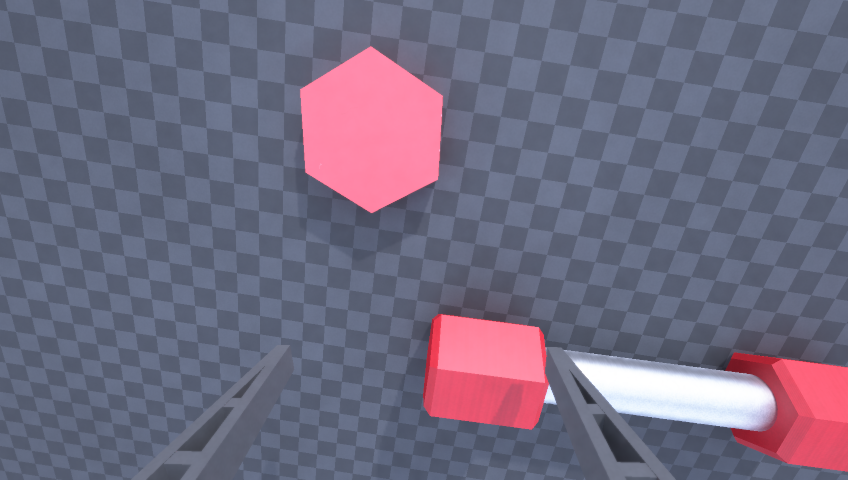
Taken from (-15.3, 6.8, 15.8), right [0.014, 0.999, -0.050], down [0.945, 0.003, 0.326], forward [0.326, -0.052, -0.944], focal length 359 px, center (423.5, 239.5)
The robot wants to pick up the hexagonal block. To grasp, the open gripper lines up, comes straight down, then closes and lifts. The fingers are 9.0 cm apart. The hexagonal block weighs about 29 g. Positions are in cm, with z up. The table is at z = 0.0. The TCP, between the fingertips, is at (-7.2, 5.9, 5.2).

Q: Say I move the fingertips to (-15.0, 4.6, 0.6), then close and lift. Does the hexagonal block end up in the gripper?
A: Yes

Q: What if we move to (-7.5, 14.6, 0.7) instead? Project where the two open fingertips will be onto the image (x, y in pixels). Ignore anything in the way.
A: (513, 293) and (716, 293)

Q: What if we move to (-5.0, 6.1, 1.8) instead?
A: (332, 350) and (525, 352)

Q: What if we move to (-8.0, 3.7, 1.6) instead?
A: (272, 290) and (473, 290)

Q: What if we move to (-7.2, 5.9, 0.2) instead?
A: (333, 292) and (518, 292)

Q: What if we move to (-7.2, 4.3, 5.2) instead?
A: (248, 356) and (498, 359)

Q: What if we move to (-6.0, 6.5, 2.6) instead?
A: (332, 342) and (540, 343)

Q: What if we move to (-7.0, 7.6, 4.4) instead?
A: (345, 347) and (586, 350)
